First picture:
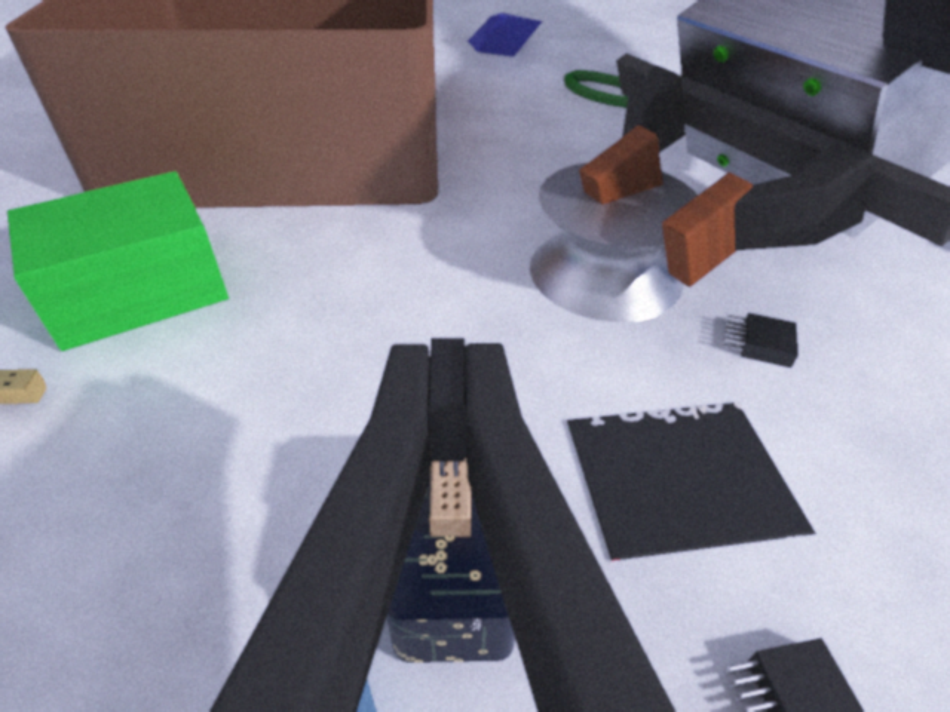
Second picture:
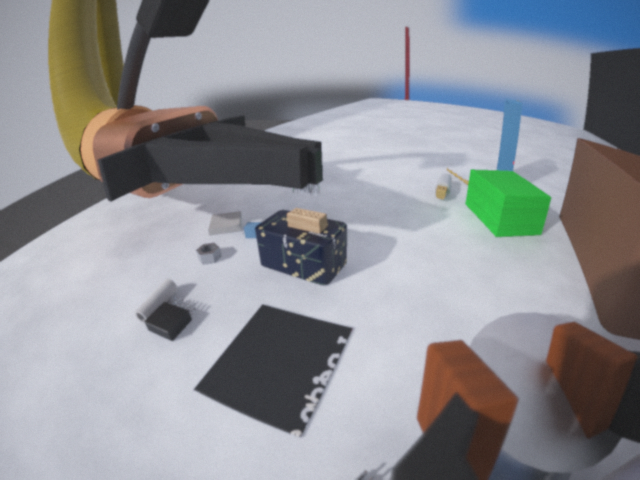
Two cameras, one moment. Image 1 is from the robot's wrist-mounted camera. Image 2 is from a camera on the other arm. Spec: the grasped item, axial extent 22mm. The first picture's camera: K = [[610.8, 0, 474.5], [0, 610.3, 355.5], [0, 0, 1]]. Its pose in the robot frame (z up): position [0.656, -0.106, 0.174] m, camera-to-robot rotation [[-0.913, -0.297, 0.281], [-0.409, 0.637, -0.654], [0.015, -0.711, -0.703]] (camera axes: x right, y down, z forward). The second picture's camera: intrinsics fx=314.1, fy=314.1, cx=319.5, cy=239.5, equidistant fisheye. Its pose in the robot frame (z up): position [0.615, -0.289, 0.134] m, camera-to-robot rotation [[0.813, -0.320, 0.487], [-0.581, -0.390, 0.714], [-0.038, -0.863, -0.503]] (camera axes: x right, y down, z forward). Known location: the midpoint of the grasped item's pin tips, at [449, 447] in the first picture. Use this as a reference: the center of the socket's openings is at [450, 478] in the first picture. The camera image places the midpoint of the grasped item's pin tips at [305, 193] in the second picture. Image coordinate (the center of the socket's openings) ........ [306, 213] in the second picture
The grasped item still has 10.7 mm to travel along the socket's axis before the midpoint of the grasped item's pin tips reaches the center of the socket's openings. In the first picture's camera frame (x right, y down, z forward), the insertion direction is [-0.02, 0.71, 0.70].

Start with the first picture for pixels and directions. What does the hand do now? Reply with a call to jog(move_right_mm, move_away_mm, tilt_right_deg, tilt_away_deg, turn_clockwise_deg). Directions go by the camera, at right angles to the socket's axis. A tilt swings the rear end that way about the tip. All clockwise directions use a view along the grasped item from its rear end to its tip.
jog(0.1, -0.1, 0, 0, 0)
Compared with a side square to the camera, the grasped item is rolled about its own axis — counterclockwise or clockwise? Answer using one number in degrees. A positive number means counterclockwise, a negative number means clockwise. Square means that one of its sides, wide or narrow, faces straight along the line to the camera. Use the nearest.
-1
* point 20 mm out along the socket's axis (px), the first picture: [449, 416]
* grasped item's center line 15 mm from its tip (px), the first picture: [448, 395]
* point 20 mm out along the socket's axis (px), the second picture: [304, 174]
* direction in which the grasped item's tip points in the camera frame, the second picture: [0.04, 0.86, 0.50]
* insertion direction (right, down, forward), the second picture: [0.04, 0.86, 0.50]
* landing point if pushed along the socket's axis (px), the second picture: [306, 213]
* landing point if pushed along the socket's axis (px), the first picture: [450, 478]
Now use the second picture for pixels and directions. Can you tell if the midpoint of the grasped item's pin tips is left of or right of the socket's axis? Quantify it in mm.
0.1 mm right
